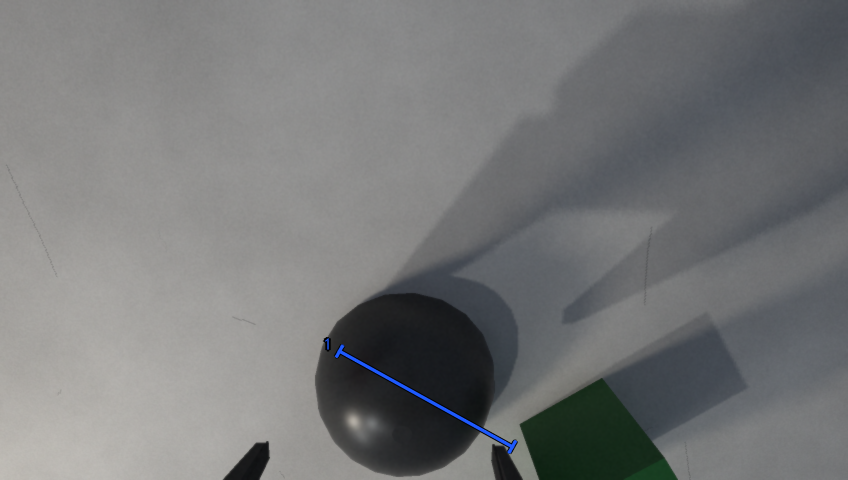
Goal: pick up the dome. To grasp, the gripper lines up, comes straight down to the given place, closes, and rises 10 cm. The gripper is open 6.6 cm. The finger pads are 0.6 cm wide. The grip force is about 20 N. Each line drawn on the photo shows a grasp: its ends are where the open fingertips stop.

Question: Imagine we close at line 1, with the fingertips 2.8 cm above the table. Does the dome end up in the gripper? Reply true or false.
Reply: false
